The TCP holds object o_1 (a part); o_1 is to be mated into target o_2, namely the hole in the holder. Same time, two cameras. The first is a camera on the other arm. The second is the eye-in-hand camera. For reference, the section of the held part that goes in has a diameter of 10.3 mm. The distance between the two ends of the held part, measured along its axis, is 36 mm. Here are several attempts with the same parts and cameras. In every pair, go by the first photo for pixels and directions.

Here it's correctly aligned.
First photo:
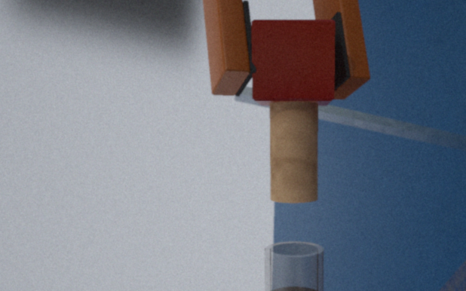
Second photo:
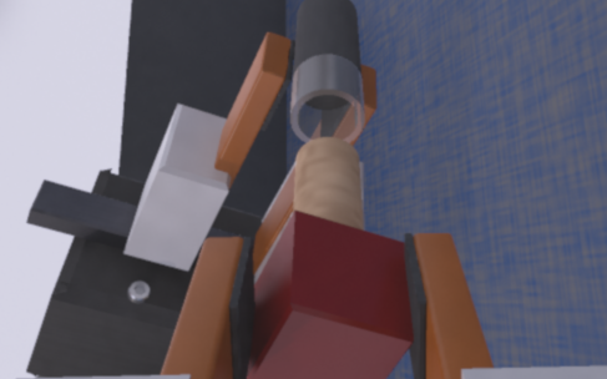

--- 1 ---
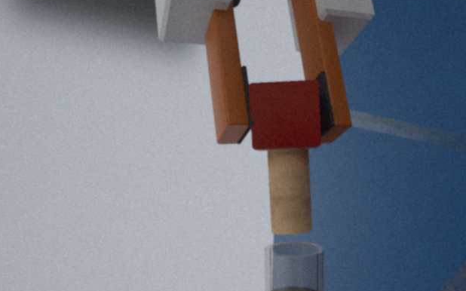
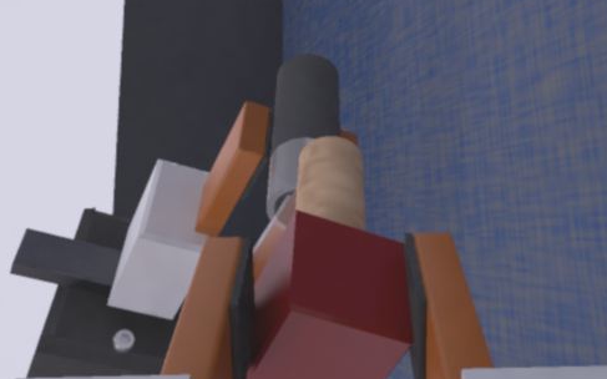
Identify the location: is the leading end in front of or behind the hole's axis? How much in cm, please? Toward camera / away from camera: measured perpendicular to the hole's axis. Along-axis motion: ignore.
Behind, 1.36 cm

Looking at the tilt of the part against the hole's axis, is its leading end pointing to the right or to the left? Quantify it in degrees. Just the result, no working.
Right, 2.8 degrees
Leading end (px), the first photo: (291, 231)
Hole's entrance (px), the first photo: (294, 248)
